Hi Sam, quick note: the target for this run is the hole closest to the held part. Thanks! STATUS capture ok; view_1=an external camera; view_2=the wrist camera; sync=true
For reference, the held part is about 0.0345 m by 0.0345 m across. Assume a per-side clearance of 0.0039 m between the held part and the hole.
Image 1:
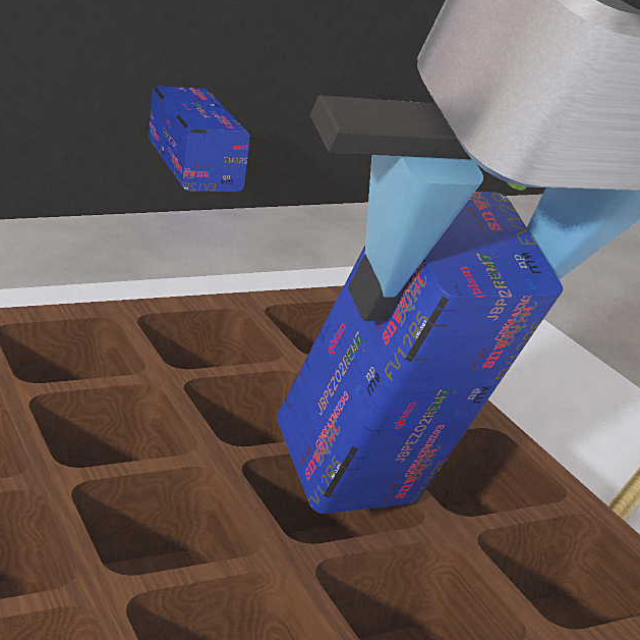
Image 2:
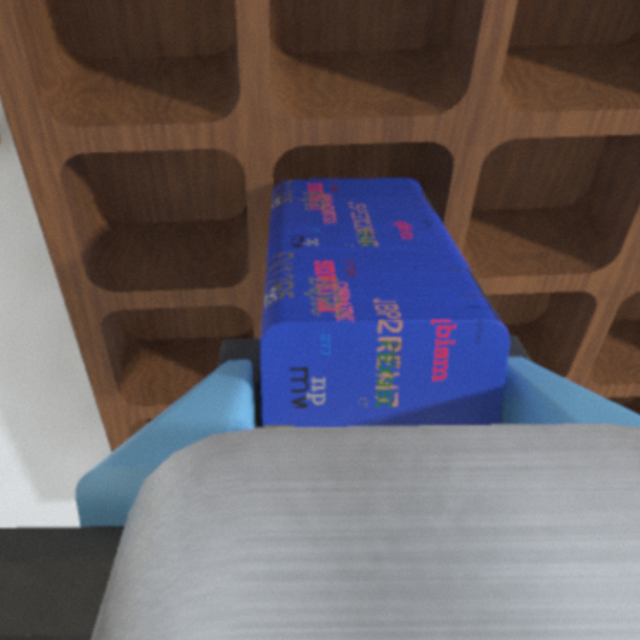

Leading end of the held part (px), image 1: (348, 455)
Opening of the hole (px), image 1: (332, 491)
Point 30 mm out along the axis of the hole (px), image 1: (347, 396)
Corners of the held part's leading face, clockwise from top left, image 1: (273, 410), (378, 402), (423, 502), (313, 515)
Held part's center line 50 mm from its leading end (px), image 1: (418, 338)
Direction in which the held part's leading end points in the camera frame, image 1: [-0.34, 0.70, 0.63]
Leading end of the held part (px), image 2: (345, 252)
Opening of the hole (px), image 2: (359, 219)
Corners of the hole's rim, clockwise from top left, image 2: (272, 146), (459, 140), (433, 279), (275, 286)
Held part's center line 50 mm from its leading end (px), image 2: (362, 335)
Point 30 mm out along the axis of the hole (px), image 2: (374, 305)
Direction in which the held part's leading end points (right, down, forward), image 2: [0.00, -0.49, 0.87]
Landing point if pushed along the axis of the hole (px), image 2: (341, 225)
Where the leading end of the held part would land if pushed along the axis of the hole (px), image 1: (343, 485)

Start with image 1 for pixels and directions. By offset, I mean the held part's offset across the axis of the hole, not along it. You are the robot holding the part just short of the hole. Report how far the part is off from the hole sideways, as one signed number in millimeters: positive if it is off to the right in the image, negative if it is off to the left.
+3 mm

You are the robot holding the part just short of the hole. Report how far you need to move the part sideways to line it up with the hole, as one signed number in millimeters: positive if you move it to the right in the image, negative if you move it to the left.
-3 mm

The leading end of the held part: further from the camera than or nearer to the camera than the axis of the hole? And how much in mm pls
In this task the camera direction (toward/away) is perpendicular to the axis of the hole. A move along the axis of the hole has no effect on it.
Further, 4 mm

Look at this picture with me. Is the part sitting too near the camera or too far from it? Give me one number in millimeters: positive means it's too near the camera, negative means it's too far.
-4 mm

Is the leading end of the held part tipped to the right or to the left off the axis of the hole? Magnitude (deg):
Left, 15 deg

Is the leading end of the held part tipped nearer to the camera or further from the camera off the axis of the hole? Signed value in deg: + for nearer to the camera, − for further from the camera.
-19

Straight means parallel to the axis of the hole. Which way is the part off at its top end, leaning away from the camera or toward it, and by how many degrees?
Toward the camera, 19°

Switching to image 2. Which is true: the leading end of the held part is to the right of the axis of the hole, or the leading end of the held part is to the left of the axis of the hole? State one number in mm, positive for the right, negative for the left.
-5

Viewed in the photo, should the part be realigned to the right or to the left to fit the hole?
Right
